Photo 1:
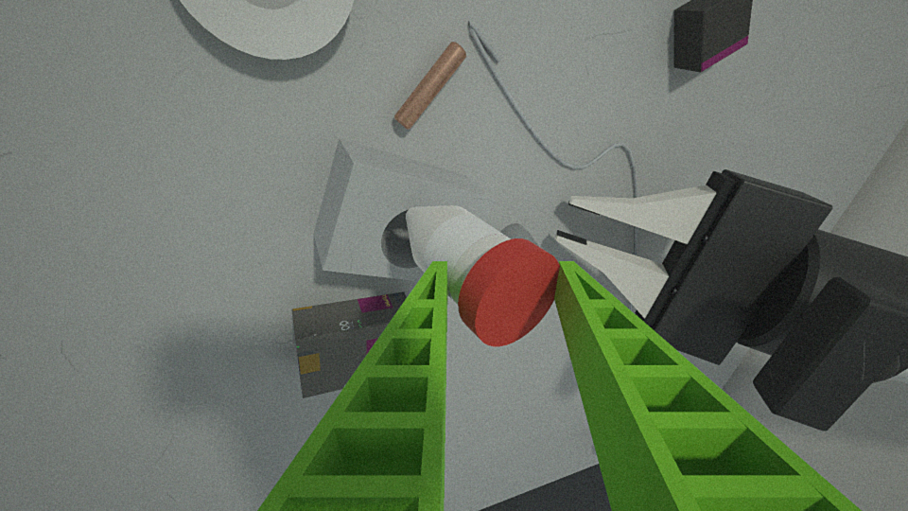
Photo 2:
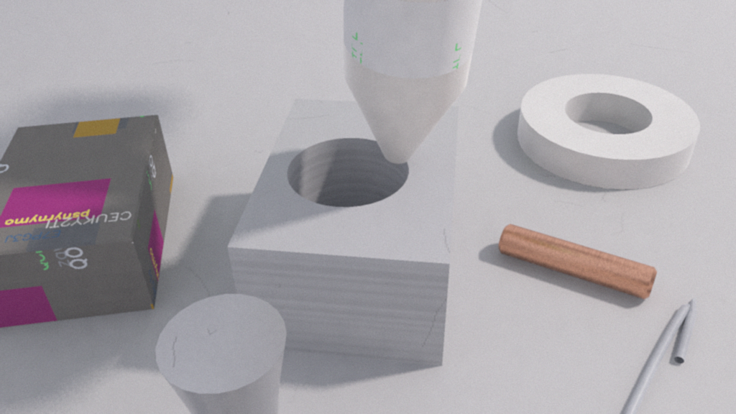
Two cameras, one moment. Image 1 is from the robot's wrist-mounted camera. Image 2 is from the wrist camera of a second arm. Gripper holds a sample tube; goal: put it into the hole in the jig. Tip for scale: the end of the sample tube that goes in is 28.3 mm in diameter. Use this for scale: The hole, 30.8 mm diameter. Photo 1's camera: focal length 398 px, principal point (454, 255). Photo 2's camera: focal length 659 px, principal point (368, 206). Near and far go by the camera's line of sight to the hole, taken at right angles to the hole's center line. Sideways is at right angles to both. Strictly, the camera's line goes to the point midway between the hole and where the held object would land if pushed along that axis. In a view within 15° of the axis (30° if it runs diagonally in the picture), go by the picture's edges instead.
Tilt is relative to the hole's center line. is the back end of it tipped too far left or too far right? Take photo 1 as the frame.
right
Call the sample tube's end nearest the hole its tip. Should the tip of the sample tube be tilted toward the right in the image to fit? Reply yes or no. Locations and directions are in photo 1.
yes
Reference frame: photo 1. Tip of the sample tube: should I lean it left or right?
Right.
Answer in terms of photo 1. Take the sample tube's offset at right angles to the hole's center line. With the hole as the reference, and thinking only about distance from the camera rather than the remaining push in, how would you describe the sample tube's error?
Closer to the camera than the target
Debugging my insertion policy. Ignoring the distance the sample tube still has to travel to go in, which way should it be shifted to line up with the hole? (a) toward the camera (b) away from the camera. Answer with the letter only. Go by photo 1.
b
